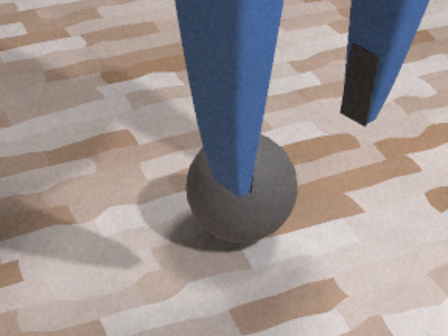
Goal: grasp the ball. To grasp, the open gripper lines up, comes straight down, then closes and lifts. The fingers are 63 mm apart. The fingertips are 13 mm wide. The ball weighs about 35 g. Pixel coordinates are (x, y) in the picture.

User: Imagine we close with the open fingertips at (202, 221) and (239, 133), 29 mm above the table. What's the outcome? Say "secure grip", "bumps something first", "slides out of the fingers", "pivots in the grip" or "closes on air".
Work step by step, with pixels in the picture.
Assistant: Way in: clear.
The fingers overlap it by 19 mm from their tips.
Width at the pads: 45 mm
Once gripped, the pads press on it about 15° from head-on.
Weight: about 35 g
Center of mass: (241, 187), 9 mm horizontally from the middle of where it's gripped
The pads can hold that.
Answer: secure grip
